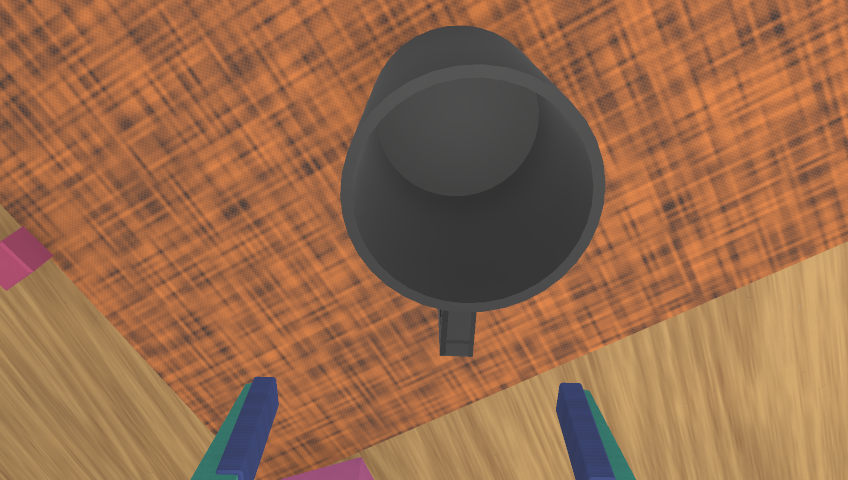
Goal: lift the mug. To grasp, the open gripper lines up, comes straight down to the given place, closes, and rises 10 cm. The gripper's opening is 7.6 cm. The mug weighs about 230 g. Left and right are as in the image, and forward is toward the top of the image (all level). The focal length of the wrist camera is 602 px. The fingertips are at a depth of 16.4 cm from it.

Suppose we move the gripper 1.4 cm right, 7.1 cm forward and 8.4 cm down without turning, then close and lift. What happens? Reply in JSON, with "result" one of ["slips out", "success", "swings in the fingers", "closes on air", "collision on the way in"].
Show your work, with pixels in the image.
Open fingertips: (349, 70) and (568, 75)
Their height above the table: 5.0 cm
Way in: clear.
The fingers overlap it by 4.9 cm from their tips.
They meet a corner or a slope.
That's too steep for friction to hold.
Answer: {"result": "slips out"}

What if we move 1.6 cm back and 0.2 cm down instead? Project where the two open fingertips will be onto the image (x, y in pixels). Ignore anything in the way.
(285, 433) and (550, 438)

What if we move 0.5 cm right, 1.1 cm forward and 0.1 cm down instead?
(291, 355) and (578, 361)

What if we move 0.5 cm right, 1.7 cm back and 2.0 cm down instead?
(313, 391) and (555, 395)

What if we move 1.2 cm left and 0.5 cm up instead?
(230, 403) and (517, 408)

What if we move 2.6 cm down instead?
(297, 336) and (541, 341)

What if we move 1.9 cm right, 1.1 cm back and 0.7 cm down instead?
(352, 405) and (615, 410)

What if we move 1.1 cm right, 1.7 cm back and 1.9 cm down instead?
(332, 395) and (575, 400)

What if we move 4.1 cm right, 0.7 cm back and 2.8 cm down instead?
(429, 350) and (667, 355)
